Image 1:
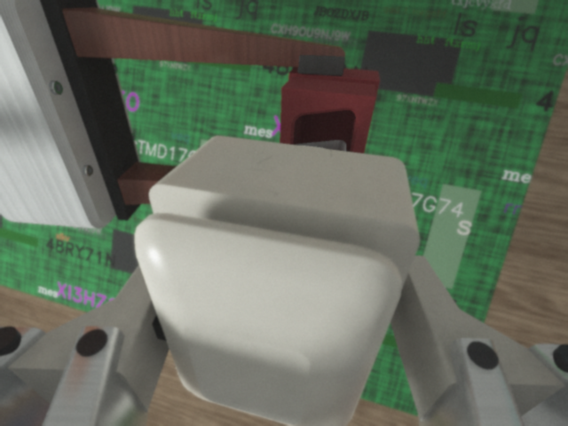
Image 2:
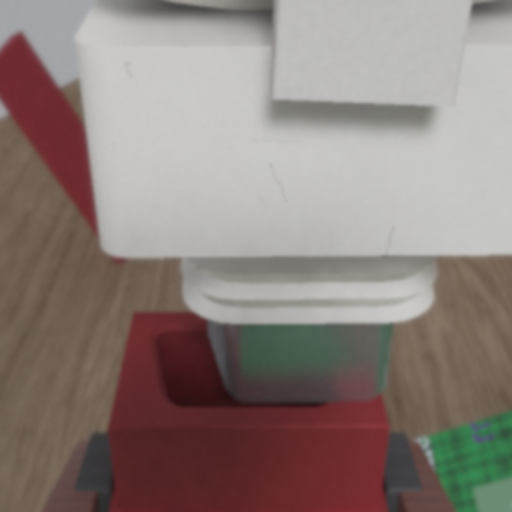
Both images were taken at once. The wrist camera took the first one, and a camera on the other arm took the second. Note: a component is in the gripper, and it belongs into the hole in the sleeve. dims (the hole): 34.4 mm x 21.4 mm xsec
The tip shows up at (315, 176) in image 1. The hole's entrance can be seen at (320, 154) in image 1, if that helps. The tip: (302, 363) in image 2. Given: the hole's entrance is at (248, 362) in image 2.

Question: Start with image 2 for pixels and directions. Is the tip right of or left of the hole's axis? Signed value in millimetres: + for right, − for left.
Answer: 9.4
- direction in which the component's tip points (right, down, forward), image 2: [0.00, 0.84, 0.55]
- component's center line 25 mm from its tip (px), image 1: (303, 212)
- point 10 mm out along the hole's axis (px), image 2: (248, 315)
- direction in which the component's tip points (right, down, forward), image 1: [0.24, -0.56, 0.80]
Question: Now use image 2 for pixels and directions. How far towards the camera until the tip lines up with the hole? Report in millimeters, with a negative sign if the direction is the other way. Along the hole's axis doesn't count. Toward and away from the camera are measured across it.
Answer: -0.4
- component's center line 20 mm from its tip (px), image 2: (306, 267)
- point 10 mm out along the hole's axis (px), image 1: (316, 166)
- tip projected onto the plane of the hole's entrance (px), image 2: (302, 365)
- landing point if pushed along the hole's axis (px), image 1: (315, 176)
